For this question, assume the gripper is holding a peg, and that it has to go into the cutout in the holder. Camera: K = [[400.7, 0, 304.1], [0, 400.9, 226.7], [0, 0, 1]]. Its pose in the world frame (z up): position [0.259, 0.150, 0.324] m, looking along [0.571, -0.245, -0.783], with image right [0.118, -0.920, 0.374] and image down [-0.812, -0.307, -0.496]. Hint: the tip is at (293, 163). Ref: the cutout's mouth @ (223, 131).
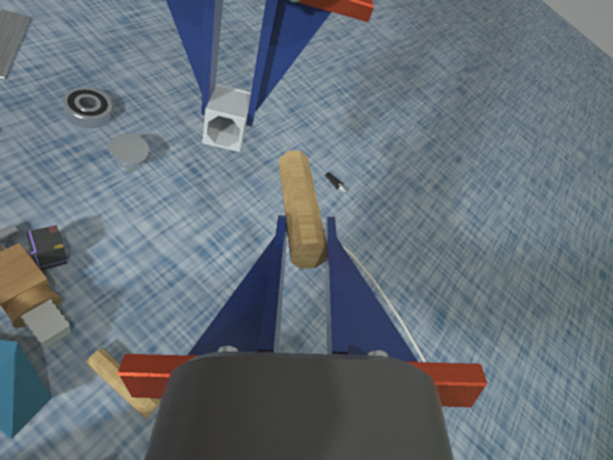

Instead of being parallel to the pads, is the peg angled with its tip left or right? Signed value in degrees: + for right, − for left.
-8
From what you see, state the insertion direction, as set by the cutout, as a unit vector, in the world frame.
[0.97, 0.00, -0.25]
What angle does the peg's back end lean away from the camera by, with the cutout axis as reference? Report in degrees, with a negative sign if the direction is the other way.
0
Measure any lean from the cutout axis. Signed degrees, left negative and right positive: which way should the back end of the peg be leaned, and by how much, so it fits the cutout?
-8°
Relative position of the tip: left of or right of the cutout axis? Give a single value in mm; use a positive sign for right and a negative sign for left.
+32
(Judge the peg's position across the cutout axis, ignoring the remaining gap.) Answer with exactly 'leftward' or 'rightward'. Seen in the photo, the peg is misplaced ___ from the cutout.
rightward
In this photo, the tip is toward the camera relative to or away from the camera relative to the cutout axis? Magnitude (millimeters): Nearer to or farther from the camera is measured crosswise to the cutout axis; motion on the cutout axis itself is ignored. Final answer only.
away, 5 mm
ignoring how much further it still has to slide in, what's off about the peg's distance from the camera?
it's too far
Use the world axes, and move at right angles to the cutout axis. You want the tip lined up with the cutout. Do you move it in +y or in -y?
+y
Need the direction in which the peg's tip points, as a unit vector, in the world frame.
[0.95, 0.14, -0.27]
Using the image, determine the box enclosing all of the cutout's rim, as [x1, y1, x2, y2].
[206, 115, 240, 146]
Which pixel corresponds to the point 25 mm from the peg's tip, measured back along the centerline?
(299, 199)
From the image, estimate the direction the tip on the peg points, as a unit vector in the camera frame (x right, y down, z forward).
[-0.12, -0.69, 0.72]
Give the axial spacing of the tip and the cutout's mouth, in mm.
4 mm
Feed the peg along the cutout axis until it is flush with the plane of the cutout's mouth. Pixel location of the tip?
(293, 158)
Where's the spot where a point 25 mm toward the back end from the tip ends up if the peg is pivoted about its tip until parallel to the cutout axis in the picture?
(291, 197)
